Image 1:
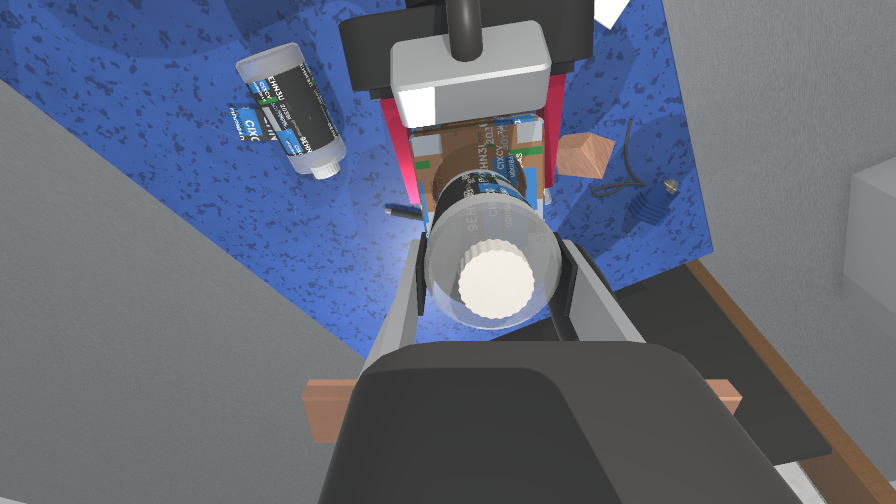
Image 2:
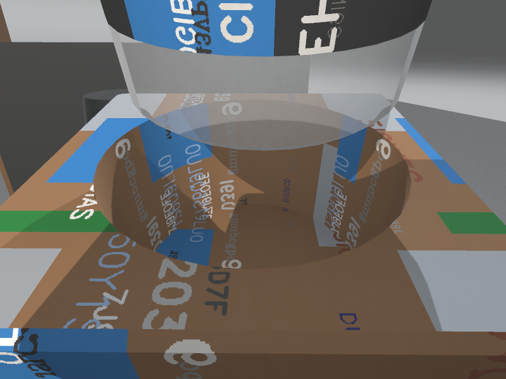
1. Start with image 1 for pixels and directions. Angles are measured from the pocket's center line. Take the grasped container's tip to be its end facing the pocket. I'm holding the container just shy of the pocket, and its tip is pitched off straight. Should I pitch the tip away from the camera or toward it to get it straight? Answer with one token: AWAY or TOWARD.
TOWARD
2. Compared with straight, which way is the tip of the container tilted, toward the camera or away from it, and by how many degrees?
Away from the camera, 7°
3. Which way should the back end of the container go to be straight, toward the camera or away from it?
Away from the camera, by 7°.
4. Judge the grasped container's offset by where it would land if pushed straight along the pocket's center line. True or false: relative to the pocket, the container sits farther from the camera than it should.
True
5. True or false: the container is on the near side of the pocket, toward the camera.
False
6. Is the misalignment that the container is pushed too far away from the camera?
Yes
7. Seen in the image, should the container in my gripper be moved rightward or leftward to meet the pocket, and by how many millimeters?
Rightward, 3.0 mm
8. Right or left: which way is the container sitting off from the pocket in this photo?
left
